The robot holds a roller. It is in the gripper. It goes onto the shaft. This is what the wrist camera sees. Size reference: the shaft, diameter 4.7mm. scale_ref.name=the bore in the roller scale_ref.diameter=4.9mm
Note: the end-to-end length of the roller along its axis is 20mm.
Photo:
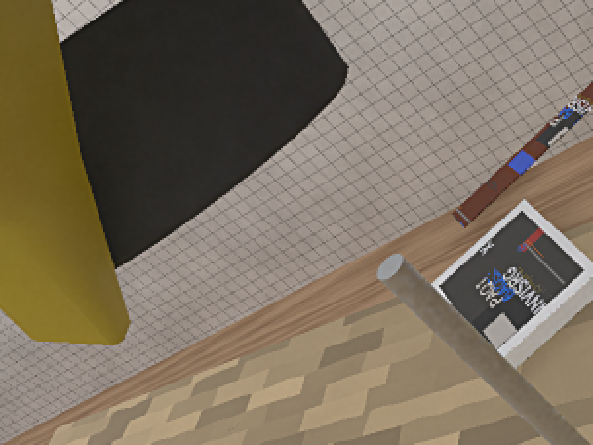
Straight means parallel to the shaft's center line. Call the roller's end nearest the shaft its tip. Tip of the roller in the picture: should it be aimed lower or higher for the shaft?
higher
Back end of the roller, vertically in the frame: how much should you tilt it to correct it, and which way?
9°, down
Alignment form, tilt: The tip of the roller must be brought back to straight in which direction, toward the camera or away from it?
The tip must be brought back 11° away from the camera.
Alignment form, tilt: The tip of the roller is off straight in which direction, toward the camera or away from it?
The tip is off straight by 11° toward the camera.
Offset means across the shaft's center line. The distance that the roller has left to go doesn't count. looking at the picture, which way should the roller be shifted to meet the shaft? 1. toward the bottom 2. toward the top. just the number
2
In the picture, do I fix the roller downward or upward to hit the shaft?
Fix it upward in the picture.
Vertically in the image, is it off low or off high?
Low
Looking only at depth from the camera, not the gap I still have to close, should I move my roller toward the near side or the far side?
Toward the far side.
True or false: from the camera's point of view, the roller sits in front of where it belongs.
True
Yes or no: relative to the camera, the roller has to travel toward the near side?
No
